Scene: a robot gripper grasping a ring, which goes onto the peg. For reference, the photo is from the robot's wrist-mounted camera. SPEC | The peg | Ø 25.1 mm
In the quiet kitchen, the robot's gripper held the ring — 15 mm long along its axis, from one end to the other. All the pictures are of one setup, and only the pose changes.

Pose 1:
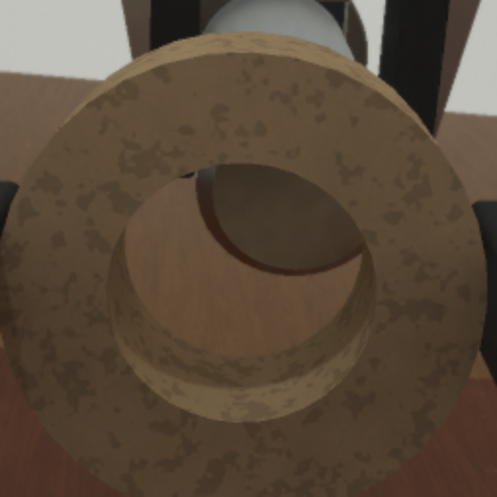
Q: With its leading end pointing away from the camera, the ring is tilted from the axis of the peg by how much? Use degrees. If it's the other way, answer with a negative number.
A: 9
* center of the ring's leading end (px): (243, 244)
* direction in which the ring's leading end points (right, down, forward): [0.00, -0.14, 0.99]

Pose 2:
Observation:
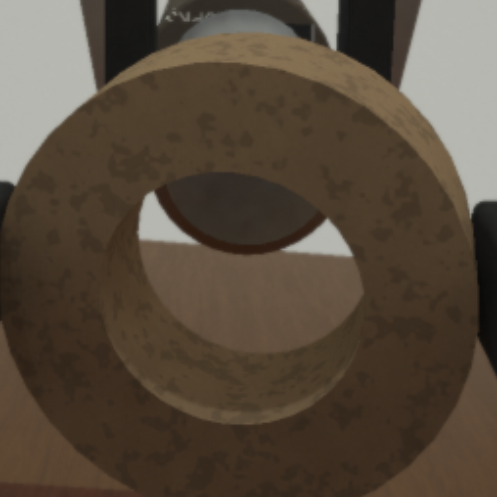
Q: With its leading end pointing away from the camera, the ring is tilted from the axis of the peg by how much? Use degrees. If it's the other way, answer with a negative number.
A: -2
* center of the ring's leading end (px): (253, 243)
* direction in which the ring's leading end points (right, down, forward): [0.16, -0.20, 0.97]

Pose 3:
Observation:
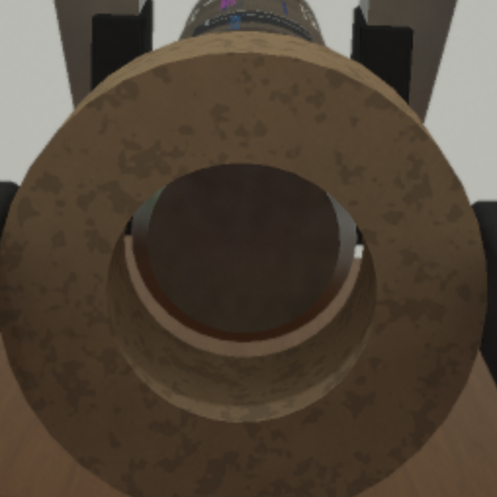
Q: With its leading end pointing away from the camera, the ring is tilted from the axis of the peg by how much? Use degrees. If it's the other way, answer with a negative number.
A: 0
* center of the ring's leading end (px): (243, 244)
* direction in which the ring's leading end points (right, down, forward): [0.00, -0.14, 0.99]

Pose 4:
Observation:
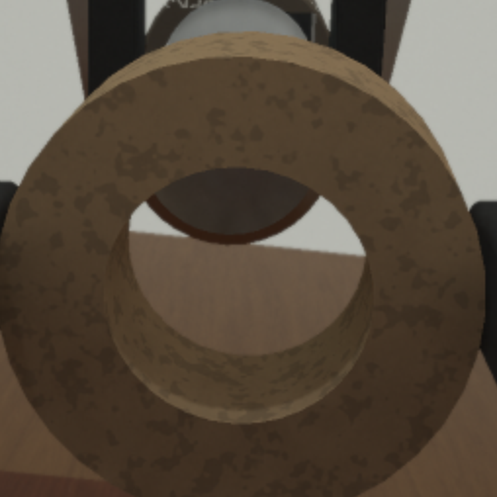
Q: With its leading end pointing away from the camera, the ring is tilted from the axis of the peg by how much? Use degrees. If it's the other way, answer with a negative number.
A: -2
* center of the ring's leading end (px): (246, 243)
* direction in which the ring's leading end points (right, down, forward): [0.05, -0.17, 0.98]
